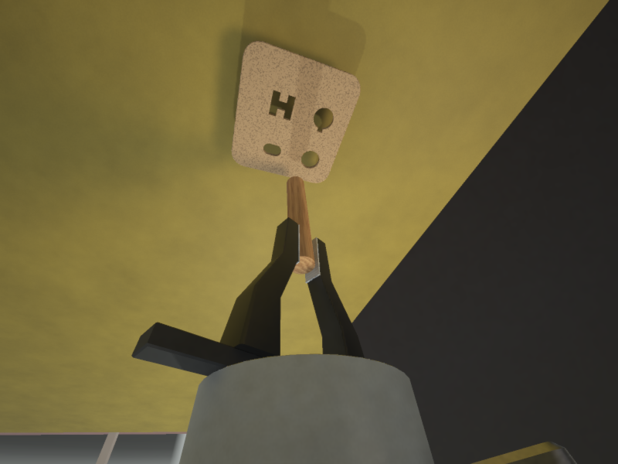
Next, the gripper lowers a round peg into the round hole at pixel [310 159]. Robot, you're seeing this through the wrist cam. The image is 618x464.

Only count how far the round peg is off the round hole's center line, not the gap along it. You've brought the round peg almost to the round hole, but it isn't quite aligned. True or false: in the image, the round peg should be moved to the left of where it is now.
False
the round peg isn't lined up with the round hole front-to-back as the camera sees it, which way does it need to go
forward, toward the camera
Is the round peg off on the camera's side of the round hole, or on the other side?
the other side
